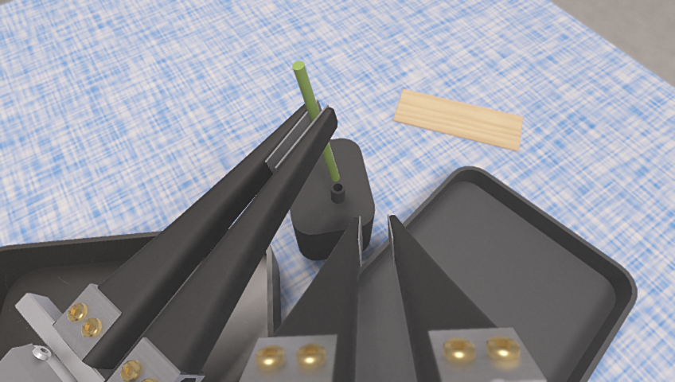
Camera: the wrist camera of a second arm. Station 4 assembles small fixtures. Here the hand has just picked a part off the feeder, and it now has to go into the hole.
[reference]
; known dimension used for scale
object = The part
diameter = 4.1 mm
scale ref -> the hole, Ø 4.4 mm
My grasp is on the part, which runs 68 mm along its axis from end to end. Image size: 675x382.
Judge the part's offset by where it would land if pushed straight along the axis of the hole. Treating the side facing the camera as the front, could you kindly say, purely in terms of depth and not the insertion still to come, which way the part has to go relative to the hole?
Toward the front
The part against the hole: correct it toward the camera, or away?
toward the camera
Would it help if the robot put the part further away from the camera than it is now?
No
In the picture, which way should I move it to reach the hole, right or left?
right
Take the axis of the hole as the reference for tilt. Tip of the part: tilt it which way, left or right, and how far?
9° to the left
